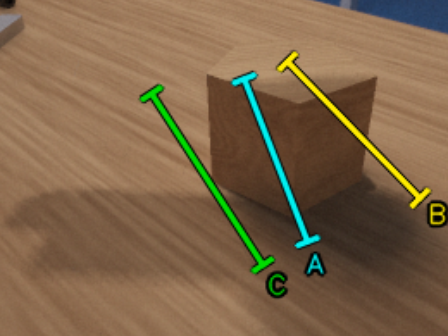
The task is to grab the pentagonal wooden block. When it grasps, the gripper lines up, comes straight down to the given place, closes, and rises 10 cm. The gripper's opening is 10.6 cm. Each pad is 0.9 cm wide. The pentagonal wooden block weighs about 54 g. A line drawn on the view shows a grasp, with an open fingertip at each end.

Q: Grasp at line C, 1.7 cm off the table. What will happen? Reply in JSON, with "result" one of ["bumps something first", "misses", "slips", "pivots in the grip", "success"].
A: {"result": "misses"}
